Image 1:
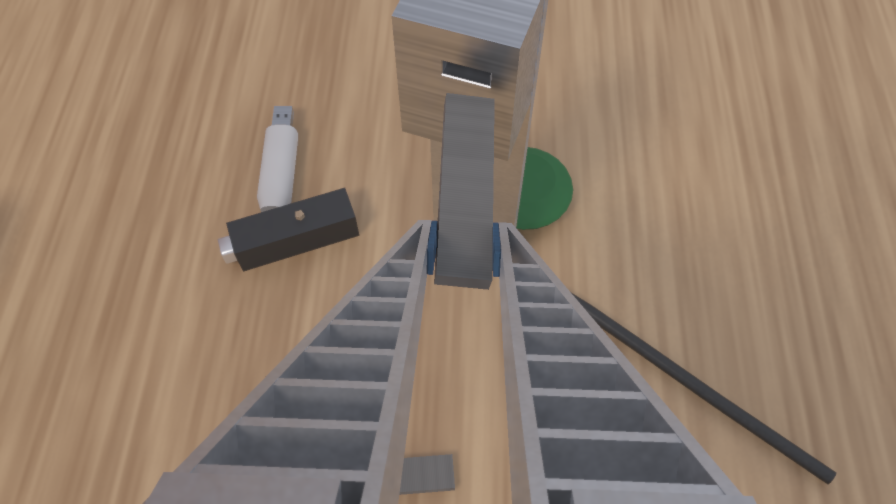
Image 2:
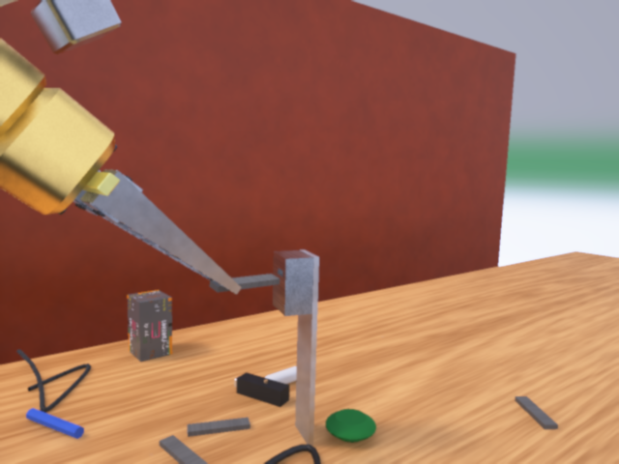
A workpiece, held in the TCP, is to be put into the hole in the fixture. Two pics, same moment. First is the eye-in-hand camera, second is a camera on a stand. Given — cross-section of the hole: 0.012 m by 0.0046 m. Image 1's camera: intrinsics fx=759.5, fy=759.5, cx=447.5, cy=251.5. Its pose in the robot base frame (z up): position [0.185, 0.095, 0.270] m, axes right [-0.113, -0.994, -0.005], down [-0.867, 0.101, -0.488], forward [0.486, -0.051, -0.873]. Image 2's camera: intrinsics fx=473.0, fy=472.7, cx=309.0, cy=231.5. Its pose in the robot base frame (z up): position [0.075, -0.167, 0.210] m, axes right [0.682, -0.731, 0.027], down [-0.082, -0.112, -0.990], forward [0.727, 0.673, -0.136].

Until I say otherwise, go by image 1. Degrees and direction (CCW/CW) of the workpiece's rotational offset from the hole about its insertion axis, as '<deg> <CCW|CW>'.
8 CW
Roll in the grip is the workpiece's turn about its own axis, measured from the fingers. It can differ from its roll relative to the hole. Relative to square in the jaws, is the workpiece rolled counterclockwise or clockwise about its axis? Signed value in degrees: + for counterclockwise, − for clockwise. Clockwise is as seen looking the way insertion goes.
-8
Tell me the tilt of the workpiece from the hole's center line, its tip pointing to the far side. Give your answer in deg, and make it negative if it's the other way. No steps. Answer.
+6
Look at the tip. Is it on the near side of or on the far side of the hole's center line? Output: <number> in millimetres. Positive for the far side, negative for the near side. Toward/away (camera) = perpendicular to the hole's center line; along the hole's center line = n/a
+3
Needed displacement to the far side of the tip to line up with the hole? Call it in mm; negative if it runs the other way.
-3
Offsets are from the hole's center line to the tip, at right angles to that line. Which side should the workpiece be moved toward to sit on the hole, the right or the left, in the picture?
left
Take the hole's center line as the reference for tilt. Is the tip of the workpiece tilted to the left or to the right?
The tip is tilted to the left.
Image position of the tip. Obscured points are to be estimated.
(469, 101)
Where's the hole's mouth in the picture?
(465, 74)
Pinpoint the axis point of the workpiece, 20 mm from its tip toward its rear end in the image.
(466, 169)
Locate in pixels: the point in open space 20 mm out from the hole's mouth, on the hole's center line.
(437, 137)
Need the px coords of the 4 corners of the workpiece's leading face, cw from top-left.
(446, 92), (494, 98), (491, 110), (444, 104)
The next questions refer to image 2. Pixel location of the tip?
(275, 278)
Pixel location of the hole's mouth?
(280, 272)
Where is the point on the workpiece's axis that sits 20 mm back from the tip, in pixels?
(251, 281)
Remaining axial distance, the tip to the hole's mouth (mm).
5 mm
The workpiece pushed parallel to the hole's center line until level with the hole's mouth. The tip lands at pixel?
(281, 278)
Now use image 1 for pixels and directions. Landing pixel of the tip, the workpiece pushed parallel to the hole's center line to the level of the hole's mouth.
(475, 87)
